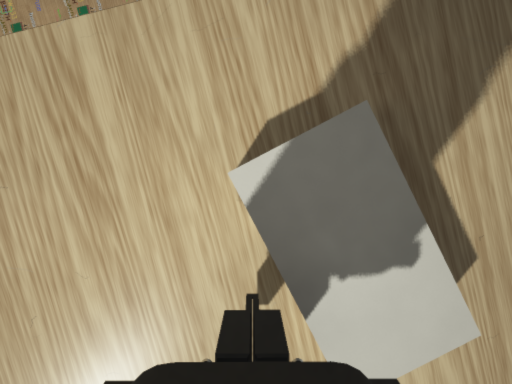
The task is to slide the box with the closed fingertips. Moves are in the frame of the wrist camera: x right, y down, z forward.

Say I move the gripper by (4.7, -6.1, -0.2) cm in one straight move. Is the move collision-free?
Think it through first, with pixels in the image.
Path of the gripper's tip: (252, 310) to (326, 214)
Height above the table: 0.9 cm to 0.9 cm
After 1.5 cm, a finger hits the box at (288, 288).
Answer: No

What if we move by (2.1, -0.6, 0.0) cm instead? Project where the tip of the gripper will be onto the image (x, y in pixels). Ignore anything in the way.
(285, 300)

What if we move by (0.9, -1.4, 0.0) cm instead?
(266, 287)
